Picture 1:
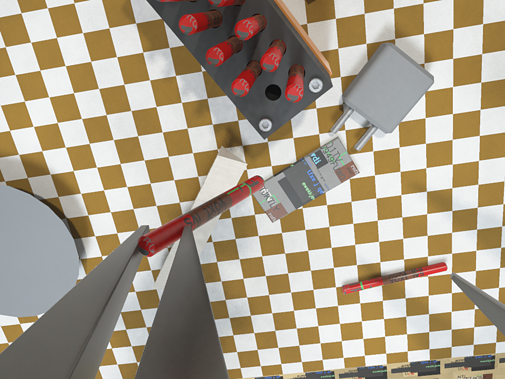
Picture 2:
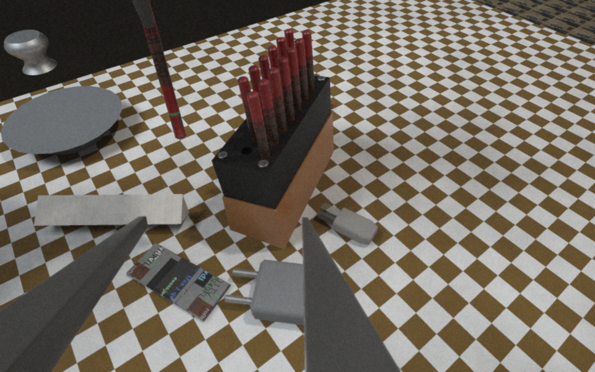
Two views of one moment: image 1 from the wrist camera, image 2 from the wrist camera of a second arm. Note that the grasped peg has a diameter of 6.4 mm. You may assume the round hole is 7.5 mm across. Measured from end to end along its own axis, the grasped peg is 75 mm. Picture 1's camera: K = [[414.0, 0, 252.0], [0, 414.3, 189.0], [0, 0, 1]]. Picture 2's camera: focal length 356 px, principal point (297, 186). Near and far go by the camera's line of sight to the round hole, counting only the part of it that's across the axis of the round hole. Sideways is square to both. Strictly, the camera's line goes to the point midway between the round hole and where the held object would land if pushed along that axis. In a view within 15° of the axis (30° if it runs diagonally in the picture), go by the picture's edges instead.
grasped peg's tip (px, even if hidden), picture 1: (258, 181)
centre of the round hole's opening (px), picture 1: (273, 92)
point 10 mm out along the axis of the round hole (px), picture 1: (271, 97)
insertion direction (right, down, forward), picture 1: [0.12, -0.42, 0.90]
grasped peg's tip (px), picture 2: (181, 138)
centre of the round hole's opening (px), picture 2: (246, 150)
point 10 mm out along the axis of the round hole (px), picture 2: (243, 138)
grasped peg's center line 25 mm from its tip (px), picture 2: (168, 94)
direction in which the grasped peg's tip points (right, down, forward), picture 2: [0.13, 0.90, 0.42]
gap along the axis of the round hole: 0.023 m
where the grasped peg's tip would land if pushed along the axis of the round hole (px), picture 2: (193, 167)
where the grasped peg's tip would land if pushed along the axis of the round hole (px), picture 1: (263, 162)
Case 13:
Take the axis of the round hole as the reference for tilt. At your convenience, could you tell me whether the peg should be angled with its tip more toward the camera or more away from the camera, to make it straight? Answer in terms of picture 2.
Away
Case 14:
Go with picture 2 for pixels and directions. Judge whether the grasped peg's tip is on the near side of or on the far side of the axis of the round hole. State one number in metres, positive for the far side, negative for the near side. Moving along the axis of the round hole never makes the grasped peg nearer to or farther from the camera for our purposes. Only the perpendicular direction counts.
0.000
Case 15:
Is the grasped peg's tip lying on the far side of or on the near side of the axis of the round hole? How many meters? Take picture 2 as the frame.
0.000 m
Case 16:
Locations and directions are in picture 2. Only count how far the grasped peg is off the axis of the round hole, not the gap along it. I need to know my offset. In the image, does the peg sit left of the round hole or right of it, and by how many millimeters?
Left of it, 34 mm
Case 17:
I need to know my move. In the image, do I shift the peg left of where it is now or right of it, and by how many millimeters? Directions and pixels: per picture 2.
Right of it, 34 mm
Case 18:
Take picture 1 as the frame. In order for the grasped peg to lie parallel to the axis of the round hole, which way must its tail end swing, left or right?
right
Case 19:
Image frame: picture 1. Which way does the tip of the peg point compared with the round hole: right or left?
Right
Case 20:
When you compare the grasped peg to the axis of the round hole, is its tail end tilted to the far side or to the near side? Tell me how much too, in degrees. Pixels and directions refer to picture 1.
2 degrees to the near side
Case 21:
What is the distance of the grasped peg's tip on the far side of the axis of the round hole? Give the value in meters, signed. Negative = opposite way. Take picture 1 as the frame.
0.034
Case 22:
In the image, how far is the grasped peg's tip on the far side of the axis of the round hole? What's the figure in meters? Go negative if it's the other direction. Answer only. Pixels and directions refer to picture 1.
0.034
